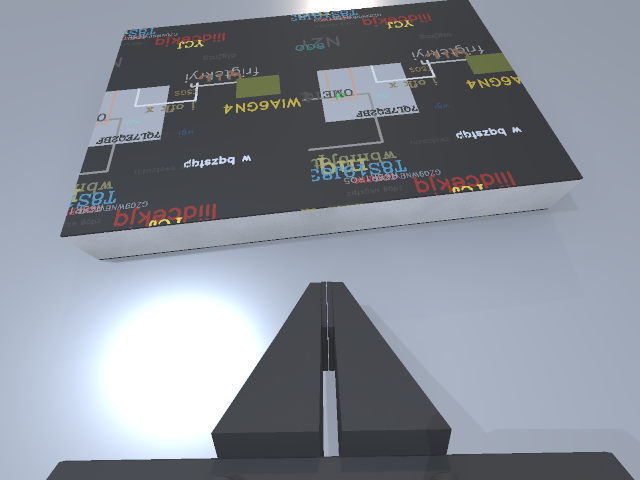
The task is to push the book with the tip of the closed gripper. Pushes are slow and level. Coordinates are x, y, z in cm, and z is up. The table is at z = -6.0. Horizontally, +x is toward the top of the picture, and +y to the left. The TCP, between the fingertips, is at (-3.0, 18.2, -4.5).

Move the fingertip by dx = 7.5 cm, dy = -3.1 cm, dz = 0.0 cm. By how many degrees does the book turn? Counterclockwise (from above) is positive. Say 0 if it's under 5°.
18

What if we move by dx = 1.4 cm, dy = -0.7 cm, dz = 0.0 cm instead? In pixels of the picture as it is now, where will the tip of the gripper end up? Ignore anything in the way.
(344, 266)

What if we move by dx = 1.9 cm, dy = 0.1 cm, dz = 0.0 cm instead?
(322, 252)

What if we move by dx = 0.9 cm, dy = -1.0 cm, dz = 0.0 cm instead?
(353, 277)
